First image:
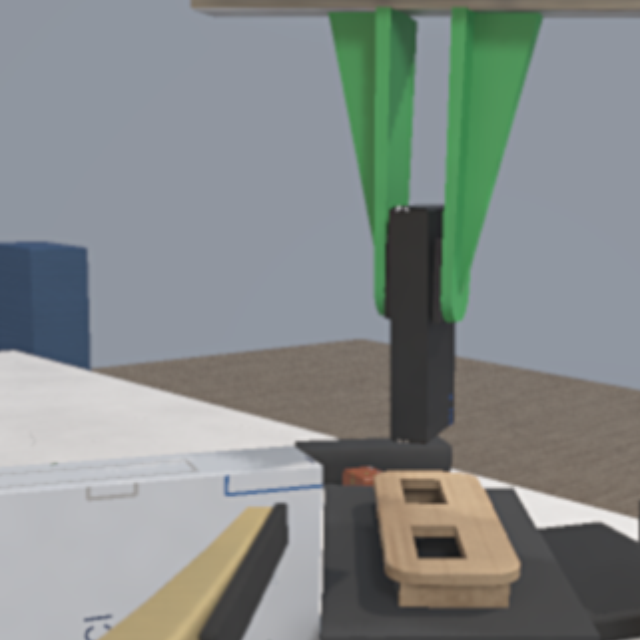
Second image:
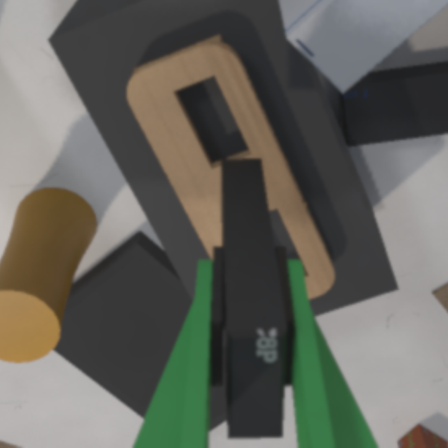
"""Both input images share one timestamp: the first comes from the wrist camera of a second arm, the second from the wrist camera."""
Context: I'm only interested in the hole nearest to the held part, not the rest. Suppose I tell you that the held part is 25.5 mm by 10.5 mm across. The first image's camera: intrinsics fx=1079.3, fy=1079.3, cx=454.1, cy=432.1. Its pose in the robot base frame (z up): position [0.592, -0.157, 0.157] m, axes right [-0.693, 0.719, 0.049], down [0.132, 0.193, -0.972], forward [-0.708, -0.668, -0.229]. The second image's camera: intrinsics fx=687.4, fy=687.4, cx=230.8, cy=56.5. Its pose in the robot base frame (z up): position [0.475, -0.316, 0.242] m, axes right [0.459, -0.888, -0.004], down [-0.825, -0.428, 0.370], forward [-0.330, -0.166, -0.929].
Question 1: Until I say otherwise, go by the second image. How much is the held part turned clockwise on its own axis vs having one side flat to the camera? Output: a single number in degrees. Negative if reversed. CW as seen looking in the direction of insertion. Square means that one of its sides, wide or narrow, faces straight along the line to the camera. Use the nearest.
+4

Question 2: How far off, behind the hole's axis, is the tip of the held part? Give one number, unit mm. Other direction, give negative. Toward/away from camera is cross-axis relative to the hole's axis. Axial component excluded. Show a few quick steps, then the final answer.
The second image: tip at (240, 199), hole at (213, 123)
The first image: tip at (423, 433), hole at (437, 541)
Let g be the gap along the axis, d the offset away from the second image's camera, and s the offset to the right in the second image
s ≈ 8.2 mm
In the second image it looks 19.5 mm out along the axis: 0.46 g + 0.89 d - 0.04 s = 19.5
In the first image it looks 29.8 mm out along the axis: 0.95 g + 0.31 d + 0.1 s = 29.8
Solving: g = 27.9 mm, d = 7.8 mm
=> +7.8

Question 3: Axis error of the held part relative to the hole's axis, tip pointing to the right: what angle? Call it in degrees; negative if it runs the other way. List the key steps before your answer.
Tip at (240, 199)
50 mm back along its center line: (252, 339)
If it were straight, that would be at (243, 343)
The difference has a component of 9.2 px to the right
At about 5.11 px/mm, that's 9.2 / 5.11 = 1.8 mm
Its tail end leans asin(1.8 / 50) = 2° that way, so its tip points to the left
=> -2

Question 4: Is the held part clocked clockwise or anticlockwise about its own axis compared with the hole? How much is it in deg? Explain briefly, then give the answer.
Across its tip, its midline runs from (224, 199) to (257, 199)
Matched to the hole, that would run from (225, 205) to (256, 193)
So it's rolled about 23° clockwise
=> clockwise, 23°

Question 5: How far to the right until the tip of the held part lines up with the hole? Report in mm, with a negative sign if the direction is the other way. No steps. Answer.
-8.2

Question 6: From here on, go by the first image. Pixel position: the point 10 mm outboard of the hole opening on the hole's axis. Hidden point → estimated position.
(439, 506)

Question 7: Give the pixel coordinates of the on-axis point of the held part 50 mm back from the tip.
(424, 251)

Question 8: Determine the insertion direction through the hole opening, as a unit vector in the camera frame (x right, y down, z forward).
[-0.05, 0.97, 0.23]

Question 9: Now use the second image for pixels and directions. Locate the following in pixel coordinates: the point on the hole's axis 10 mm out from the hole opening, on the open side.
(212, 139)

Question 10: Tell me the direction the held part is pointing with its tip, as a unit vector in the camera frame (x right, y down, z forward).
[-0.03, -0.35, 0.93]

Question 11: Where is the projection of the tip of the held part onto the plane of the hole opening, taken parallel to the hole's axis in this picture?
(240, 147)

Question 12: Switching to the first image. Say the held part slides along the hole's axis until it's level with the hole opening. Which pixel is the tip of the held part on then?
(419, 529)
